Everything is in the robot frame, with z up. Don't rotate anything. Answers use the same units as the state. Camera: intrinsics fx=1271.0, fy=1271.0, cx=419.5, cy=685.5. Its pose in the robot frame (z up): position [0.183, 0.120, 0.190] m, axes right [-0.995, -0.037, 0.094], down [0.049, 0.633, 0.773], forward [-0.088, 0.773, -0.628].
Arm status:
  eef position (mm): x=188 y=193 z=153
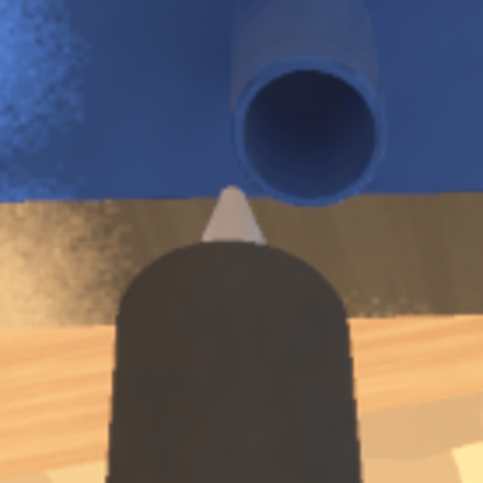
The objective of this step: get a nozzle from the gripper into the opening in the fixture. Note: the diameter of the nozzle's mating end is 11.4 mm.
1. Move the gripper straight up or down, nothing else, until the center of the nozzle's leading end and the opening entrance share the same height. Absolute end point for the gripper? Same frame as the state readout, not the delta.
x=188 y=193 z=141

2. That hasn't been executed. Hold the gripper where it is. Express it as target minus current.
x=0 y=0 z=0
